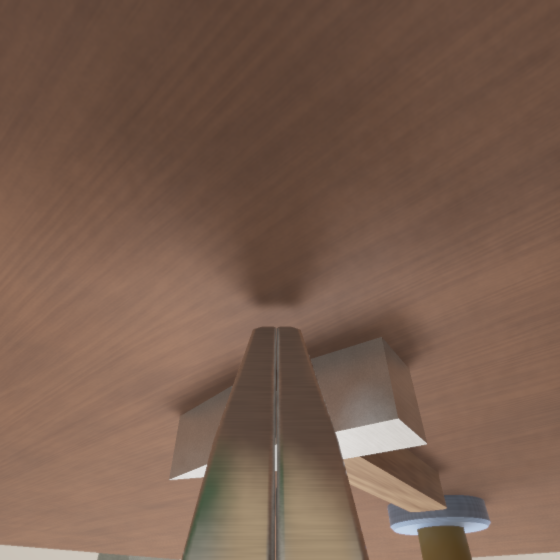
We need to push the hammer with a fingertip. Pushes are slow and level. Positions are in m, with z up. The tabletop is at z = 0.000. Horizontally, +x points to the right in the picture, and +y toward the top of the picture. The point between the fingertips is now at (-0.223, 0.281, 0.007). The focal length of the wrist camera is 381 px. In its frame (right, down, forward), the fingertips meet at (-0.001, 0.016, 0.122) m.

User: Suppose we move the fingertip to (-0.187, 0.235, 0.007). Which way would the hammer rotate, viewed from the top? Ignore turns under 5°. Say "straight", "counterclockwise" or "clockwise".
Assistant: clockwise

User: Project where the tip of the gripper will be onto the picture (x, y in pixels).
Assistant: (364, 391)

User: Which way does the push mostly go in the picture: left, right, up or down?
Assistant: right
